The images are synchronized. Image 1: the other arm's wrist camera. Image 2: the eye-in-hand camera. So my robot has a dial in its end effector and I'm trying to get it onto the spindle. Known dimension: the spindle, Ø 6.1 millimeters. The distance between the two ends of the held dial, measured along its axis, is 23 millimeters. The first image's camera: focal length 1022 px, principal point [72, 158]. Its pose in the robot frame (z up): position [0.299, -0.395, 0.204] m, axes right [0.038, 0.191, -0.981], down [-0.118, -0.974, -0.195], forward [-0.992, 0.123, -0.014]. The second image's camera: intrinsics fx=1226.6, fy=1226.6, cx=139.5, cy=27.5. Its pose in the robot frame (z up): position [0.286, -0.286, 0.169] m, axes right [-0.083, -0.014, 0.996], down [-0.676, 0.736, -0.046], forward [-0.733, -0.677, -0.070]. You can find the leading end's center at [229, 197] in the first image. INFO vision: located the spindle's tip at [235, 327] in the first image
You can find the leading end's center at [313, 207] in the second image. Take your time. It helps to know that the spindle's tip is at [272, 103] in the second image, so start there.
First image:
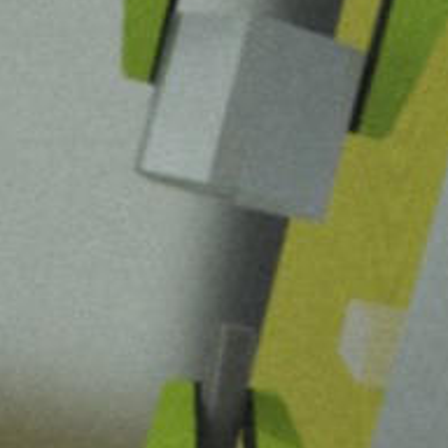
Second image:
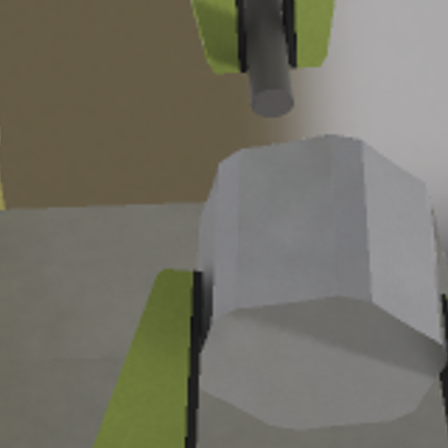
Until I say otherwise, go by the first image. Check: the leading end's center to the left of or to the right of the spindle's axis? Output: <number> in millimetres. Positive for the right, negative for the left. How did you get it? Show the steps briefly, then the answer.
Leading end at [229, 197], spindle at [235, 327]
Gap along the axis ≈ 18.3 mm
Pushed straight on, it lands at [209, 322]
Its miss has a component of 26.1 px to the left
Scale that way ≈ 7.03 px/mm
Offset = 26.1 / 7.03 = 3.7 mm
Final answer: -3.7

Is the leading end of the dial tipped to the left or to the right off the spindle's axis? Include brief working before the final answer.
Leading end at [229, 197]
20 mm back along its center line: [262, 65]
If it were straight, that would be at [250, 63]
The difference has a component of 12.2 px to the right
At about 6.9 px/mm, that's 12.2 / 6.9 = 1.8 mm
Its tail end leans asin(1.8 / 20) = 5° that way, so its leading end points to the left
Final answer: left

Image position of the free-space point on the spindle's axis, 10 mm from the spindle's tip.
[246, 258]

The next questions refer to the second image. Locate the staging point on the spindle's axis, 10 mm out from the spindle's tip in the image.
[278, 158]

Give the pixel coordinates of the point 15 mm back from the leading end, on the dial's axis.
[315, 305]

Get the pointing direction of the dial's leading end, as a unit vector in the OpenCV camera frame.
[0.08, -0.69, 0.72]

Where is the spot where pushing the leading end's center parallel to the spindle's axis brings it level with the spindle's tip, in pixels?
[298, 103]
